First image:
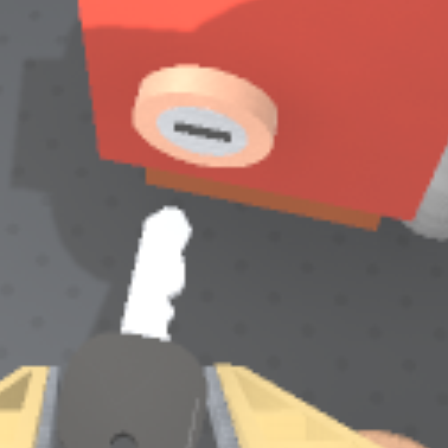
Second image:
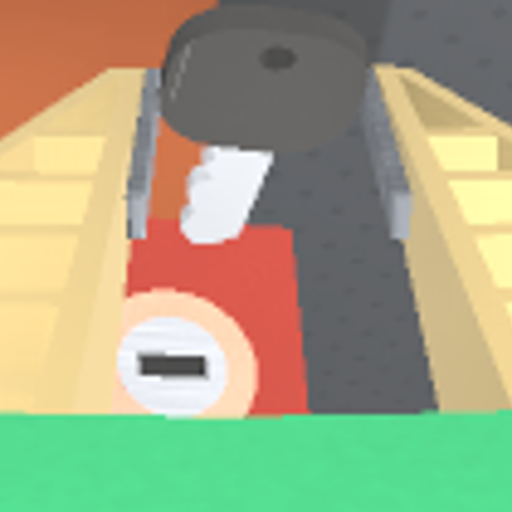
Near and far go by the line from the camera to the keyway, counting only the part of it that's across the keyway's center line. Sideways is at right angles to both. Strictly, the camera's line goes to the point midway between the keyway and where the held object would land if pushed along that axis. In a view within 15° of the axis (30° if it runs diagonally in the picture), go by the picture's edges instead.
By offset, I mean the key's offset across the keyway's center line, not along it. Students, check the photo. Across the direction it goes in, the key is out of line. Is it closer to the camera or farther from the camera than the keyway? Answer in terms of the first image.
Farther

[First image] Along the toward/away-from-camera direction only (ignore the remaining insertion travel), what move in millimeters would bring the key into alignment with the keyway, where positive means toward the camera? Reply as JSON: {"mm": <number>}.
{"mm": 15.7}

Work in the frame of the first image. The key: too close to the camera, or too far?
Too far

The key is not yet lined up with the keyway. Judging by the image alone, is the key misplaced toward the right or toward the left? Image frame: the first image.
Toward the left

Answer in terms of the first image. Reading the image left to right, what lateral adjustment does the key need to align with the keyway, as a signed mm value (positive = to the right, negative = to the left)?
+1.4 mm

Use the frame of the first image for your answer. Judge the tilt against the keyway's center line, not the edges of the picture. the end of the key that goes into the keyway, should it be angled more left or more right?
right
